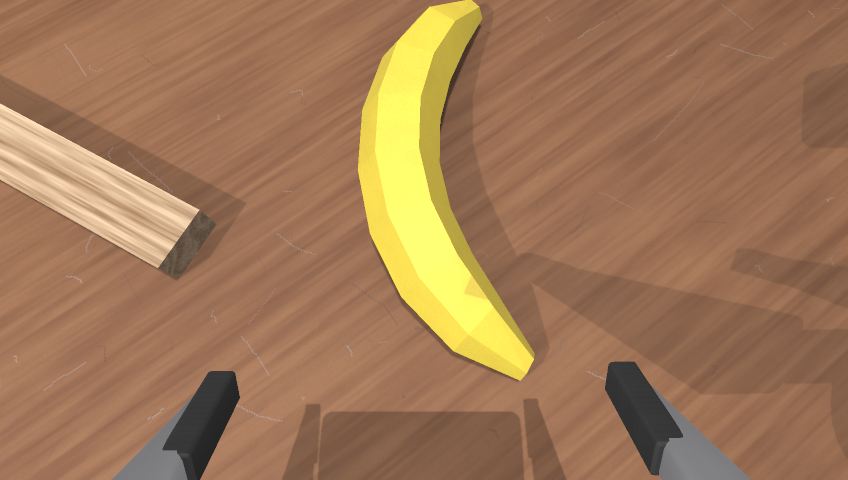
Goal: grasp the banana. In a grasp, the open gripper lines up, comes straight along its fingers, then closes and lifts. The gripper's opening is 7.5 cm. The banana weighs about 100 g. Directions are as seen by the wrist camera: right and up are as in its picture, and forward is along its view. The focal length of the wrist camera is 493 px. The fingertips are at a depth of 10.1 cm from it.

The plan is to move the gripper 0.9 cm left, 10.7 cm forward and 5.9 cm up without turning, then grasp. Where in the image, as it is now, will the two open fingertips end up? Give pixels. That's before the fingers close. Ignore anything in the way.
(312, 169) and (490, 165)

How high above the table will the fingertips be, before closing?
1.2 cm

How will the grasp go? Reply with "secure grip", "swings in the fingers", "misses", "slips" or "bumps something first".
secure grip
